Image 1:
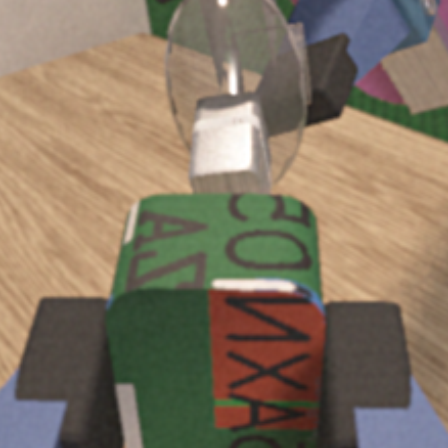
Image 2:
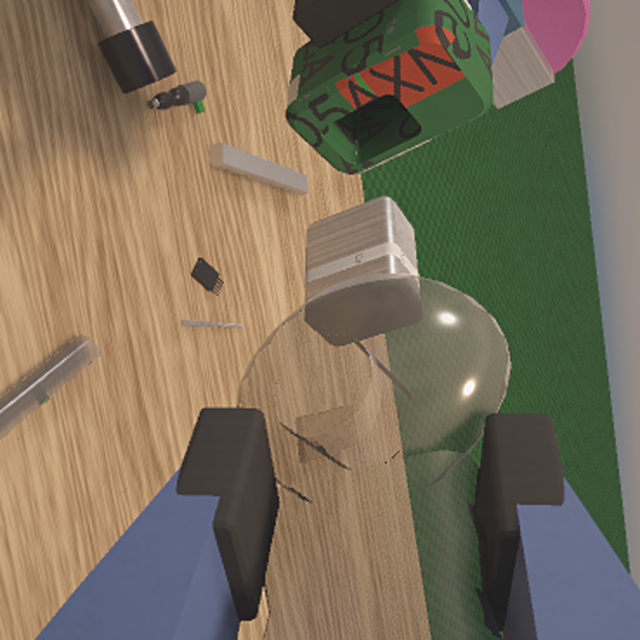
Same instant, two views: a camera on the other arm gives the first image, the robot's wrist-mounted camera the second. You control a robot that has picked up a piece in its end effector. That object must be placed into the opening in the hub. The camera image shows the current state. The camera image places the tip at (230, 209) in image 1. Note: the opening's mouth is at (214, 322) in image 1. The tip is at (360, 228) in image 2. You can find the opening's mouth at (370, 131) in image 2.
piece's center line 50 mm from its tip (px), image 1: (240, 30)
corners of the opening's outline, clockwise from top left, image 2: (315, 131), (391, 90), (426, 131), (352, 167)
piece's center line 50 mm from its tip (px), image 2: (371, 522)
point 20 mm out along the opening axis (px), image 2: (365, 215)
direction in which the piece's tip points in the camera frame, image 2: [-0.04, -0.84, 0.55]
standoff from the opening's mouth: 23.4 mm
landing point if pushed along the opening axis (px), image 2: (366, 127)
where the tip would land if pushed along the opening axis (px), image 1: (223, 323)
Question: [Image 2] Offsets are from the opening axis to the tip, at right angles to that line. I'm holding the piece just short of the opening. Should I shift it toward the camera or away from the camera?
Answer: I should shift it away from the camera.
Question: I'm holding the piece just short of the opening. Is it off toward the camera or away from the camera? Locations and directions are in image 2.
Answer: It's off toward the camera.
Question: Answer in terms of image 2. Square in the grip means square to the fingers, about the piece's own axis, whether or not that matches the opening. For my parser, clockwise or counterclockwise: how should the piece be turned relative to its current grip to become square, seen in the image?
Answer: clockwise
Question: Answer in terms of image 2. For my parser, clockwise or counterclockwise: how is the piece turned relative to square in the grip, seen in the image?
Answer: counterclockwise
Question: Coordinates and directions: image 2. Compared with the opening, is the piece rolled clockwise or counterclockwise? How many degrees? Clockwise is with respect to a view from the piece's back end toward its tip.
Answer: clockwise, 9 deg
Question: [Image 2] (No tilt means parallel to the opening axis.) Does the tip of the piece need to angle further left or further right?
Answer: Further right
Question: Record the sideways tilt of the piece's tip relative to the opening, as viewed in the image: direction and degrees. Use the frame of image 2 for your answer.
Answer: Left, 4°
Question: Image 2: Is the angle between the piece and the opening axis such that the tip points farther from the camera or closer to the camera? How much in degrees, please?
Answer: farther, 4 deg
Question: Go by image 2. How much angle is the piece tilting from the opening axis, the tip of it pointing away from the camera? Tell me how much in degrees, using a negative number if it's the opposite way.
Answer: +4
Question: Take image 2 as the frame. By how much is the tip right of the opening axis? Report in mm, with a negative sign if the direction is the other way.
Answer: -0.8
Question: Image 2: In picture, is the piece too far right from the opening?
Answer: No
